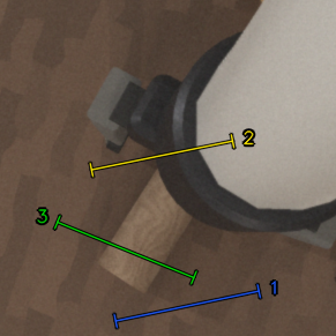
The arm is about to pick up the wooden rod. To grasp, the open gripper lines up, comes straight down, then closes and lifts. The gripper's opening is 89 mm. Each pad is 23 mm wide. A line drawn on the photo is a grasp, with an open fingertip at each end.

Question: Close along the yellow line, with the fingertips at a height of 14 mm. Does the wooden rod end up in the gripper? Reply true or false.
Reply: false
